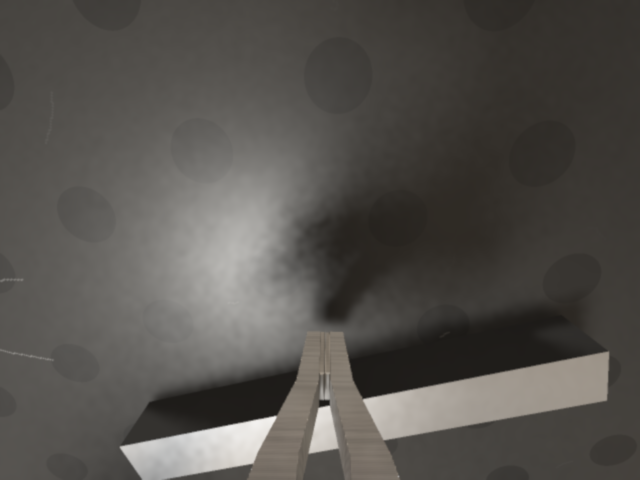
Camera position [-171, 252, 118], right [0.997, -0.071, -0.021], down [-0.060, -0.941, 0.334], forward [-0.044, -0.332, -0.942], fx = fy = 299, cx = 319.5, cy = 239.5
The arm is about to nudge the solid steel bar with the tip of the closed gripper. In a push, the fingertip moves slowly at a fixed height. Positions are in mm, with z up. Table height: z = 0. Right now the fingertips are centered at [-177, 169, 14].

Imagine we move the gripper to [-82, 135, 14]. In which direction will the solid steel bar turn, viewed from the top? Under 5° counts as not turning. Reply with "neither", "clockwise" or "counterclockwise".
clockwise

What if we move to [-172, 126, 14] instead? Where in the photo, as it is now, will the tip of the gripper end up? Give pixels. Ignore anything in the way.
[343, 418]

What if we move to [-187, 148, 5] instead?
[307, 368]
